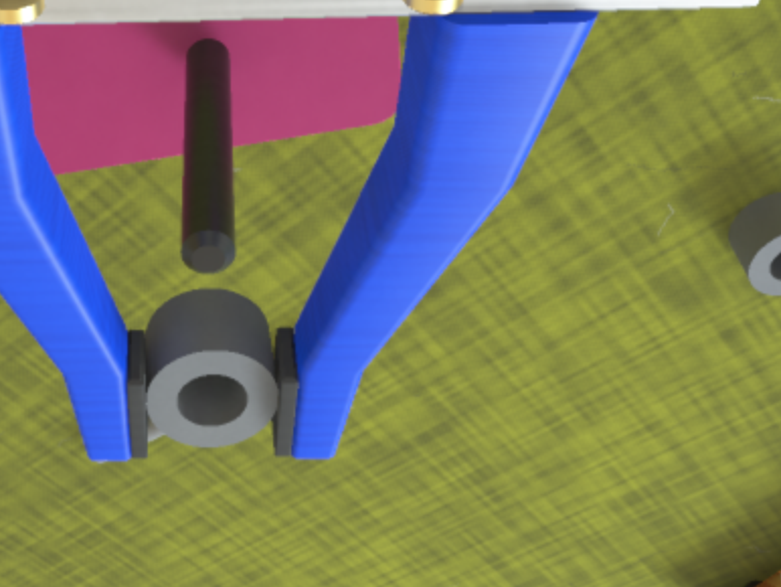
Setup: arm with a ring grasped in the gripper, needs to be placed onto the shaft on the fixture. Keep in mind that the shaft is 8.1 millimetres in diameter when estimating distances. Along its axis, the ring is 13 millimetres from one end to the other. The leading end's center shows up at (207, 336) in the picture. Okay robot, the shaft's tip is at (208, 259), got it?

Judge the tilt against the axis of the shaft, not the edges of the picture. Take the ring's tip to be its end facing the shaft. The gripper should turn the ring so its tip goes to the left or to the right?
So the tip goes to the right.
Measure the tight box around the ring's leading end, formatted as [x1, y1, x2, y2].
[145, 287, 269, 381]
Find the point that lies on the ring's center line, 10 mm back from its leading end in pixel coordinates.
(211, 386)
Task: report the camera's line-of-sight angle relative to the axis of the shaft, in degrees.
38
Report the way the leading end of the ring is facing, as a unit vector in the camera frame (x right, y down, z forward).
[-0.01, -0.68, 0.73]
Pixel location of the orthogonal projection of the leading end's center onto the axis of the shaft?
(208, 336)
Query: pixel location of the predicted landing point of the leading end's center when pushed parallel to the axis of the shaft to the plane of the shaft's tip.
(207, 258)
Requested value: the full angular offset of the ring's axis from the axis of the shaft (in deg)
3
